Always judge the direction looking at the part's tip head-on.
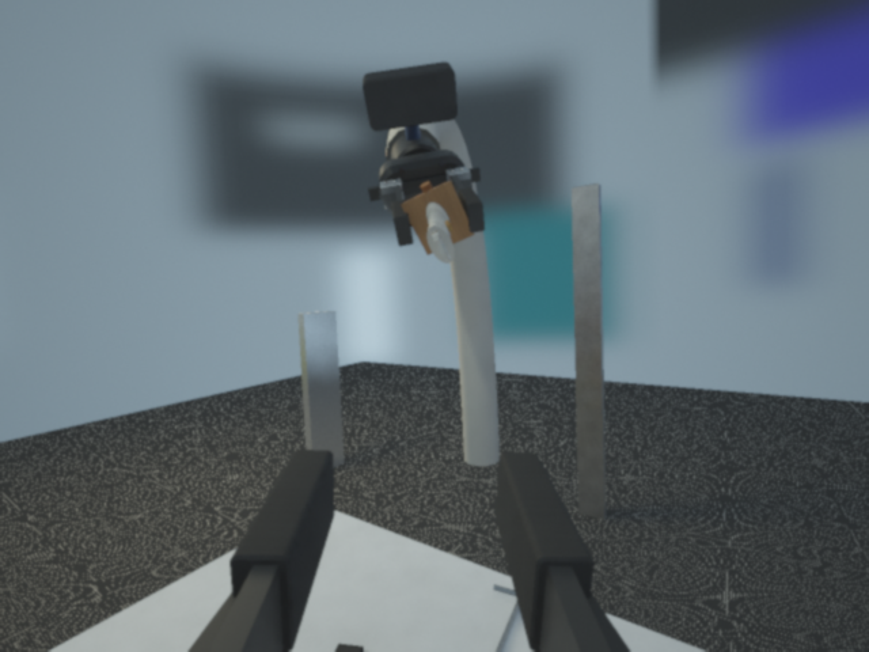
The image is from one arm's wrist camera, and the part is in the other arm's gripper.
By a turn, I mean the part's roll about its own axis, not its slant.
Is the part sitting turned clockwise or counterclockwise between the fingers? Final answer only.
Counterclockwise
